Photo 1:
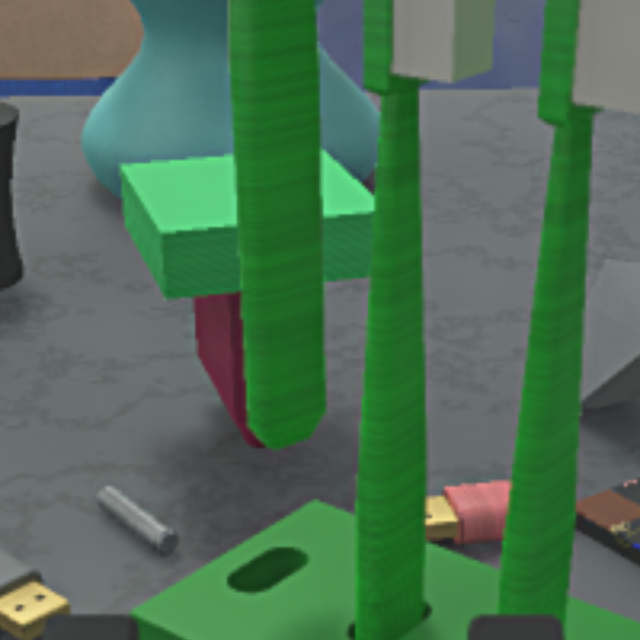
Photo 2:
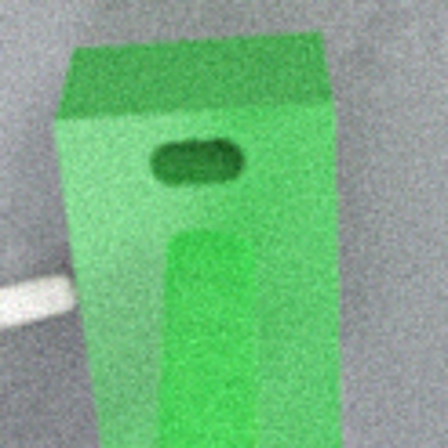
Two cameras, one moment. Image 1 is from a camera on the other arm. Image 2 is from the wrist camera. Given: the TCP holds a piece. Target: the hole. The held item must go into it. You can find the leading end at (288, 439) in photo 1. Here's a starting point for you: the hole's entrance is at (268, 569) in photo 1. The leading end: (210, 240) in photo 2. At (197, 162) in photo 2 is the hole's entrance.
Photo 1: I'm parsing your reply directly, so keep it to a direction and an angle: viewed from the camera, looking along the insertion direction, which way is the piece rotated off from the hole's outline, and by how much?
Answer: clockwise 12.5°
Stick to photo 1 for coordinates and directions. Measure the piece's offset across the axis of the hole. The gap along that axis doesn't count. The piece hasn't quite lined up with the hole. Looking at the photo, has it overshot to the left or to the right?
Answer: It has overshot to the right.
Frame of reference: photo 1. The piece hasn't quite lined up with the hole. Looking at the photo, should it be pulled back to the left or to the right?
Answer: It should be pulled back to the left.
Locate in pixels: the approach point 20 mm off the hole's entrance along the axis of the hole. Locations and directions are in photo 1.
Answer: (264, 465)
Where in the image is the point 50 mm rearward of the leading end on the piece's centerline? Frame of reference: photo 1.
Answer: (277, 123)
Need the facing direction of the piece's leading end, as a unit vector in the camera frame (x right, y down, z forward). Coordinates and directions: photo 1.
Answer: [0.02, 0.85, 0.53]
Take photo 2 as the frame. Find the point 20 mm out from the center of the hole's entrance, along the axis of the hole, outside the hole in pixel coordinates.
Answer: (195, 210)
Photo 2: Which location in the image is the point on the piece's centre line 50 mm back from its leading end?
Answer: (208, 398)
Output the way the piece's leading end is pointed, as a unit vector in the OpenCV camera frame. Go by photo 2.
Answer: [0.00, -0.59, 0.81]
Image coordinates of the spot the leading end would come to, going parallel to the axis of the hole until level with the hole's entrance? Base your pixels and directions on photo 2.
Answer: (211, 179)
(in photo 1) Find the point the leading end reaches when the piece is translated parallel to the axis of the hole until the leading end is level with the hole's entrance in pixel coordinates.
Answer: (291, 570)
